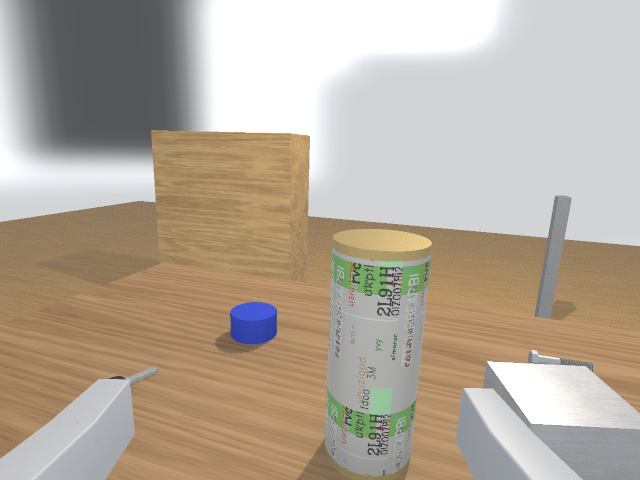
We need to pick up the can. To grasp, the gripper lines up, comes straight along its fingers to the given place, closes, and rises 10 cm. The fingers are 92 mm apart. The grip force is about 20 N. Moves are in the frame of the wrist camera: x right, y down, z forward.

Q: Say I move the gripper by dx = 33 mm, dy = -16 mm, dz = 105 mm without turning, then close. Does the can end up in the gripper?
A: Yes

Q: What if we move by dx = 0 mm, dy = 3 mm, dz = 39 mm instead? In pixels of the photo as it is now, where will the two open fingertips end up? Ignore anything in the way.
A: (180, 371) and (421, 377)

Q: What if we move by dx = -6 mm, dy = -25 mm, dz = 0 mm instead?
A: (112, 320) and (438, 328)

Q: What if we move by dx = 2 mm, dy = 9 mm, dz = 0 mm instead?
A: (138, 438) and (464, 446)

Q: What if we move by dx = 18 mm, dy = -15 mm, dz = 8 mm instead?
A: (203, 348) and (507, 356)

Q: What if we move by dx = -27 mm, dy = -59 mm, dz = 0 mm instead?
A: (34, 199) and (362, 209)

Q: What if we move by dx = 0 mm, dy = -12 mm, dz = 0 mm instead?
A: (132, 366) and (458, 375)

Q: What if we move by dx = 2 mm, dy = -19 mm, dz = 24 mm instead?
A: (173, 322) and (440, 329)

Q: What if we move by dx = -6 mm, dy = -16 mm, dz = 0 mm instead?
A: (110, 352) and (436, 360)
